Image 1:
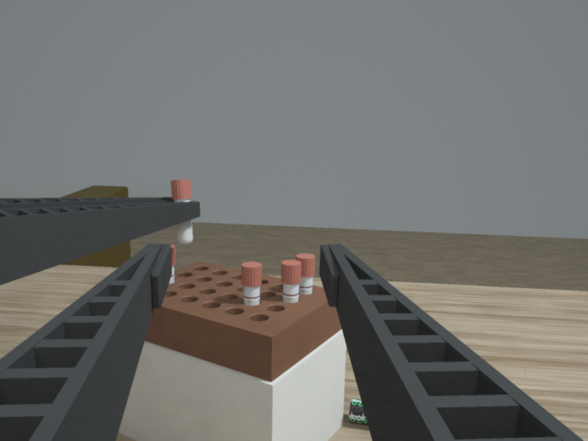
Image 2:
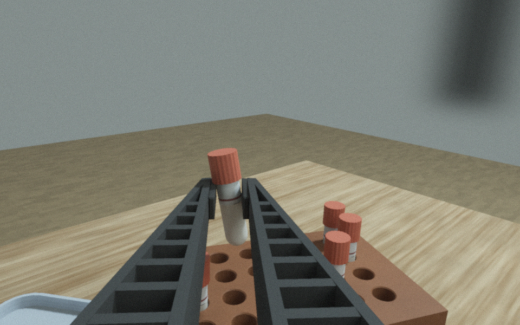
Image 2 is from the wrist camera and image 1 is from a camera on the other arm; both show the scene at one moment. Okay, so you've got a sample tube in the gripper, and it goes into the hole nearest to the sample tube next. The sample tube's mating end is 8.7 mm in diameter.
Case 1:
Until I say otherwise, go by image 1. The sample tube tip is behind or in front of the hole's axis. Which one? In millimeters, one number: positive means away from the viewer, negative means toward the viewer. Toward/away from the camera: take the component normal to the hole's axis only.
-2
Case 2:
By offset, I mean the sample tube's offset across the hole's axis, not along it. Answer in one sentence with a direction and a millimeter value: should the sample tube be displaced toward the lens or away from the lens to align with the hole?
It should be displaced 2 mm away from the lens.
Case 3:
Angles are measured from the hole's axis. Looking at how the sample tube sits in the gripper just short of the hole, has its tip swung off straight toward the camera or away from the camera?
Its tip has swung 9° toward the camera.
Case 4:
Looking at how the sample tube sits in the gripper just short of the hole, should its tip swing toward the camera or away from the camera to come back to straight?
Its tip should swing 9° away from the camera.
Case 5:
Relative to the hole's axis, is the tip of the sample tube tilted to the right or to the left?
Right
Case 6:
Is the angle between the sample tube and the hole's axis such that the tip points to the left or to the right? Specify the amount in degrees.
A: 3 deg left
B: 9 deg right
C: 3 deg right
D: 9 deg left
C
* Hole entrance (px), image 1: [186, 286]
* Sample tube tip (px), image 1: [185, 245]
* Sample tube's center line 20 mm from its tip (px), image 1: [182, 210]
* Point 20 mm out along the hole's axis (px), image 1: [185, 252]
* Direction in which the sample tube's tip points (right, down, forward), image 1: [0.07, 1.00, 0.07]
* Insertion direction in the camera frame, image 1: [-0.02, 0.98, 0.22]
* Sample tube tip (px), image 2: [238, 244]
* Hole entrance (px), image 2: [233, 296]
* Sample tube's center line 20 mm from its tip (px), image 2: [229, 196]
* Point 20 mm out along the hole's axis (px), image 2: [234, 253]
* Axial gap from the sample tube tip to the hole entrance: 25 mm
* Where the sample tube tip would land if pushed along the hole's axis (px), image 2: [237, 297]
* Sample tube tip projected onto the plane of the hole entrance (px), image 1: [186, 286]
